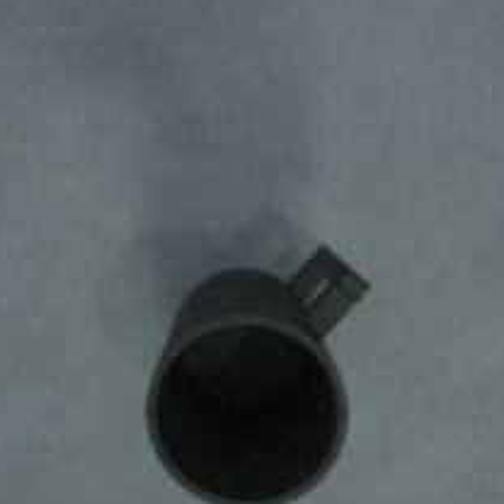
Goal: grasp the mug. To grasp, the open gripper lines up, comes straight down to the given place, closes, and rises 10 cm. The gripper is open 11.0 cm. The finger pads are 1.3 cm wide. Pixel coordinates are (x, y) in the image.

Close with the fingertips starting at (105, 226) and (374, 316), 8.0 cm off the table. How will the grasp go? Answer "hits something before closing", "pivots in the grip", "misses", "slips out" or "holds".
holds
